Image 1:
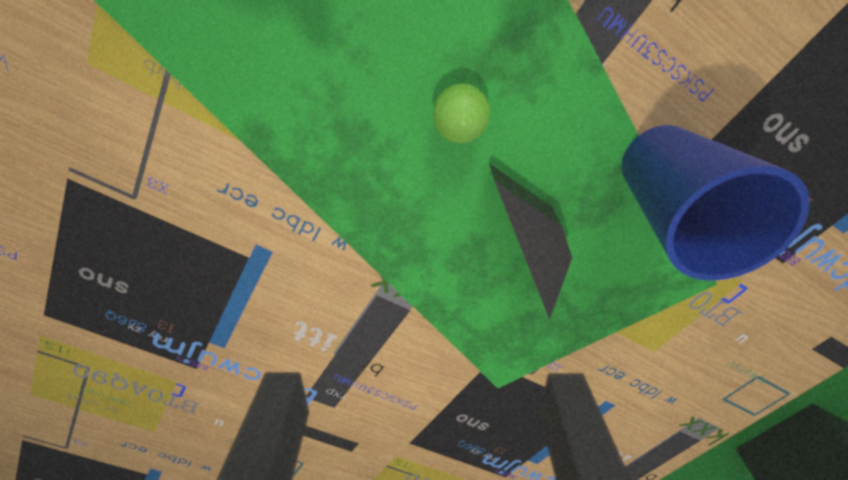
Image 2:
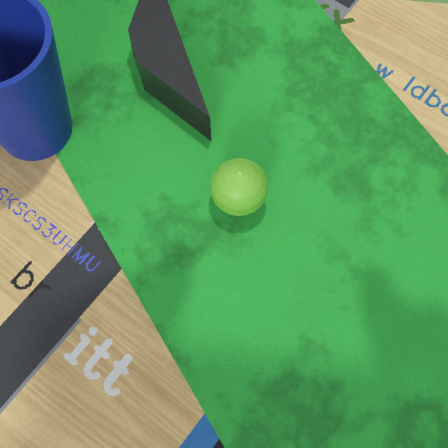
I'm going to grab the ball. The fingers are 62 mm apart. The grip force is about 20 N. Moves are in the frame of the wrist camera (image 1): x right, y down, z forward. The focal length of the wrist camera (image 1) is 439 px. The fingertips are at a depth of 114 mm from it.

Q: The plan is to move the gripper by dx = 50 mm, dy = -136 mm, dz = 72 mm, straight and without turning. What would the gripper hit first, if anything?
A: Nothing

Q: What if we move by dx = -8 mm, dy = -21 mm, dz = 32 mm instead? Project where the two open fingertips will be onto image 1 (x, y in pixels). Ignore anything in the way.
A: (306, 298) and (492, 299)

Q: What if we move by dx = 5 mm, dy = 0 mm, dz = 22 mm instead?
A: (339, 368) and (538, 369)
